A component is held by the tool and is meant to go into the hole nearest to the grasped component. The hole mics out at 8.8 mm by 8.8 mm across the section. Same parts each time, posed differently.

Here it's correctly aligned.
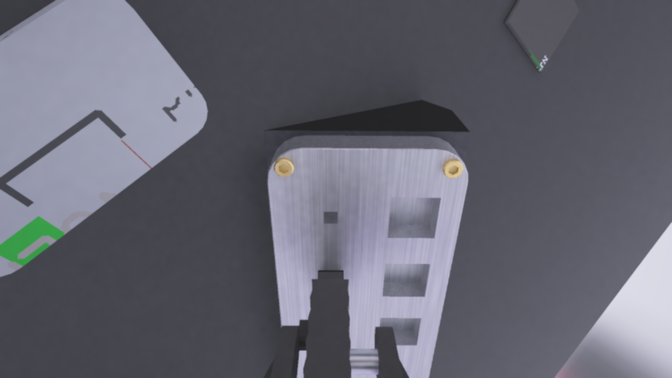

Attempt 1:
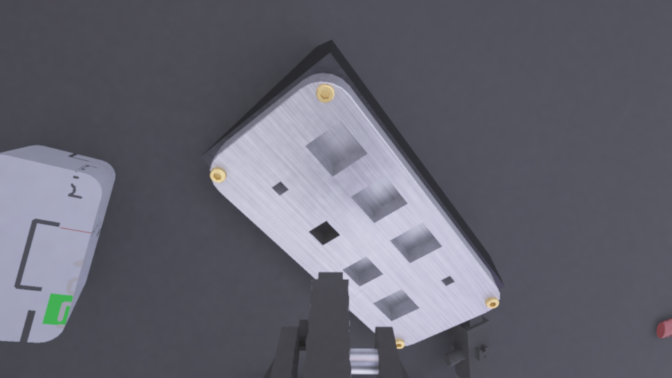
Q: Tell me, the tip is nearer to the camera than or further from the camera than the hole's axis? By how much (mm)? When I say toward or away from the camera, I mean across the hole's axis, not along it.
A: Further, 2.8 mm
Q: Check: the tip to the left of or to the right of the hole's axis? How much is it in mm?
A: Right, 3.1 mm
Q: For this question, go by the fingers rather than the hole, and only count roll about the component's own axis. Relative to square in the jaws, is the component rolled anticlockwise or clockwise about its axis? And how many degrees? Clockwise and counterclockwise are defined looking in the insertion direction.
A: 0 degrees
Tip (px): [330, 280]

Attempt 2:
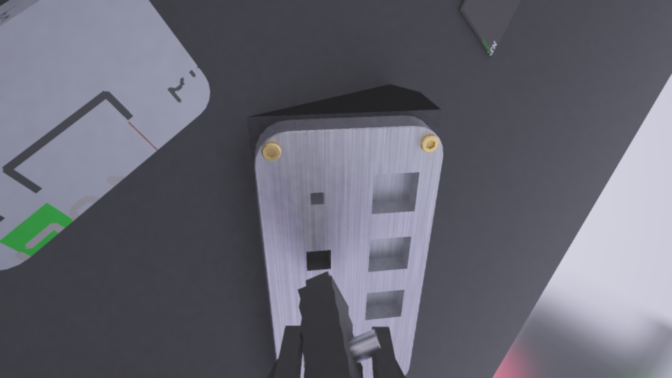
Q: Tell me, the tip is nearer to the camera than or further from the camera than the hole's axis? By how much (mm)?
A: Further, 4.0 mm
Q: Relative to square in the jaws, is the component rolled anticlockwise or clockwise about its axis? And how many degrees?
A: Anticlockwise, 23 degrees
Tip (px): [321, 283]
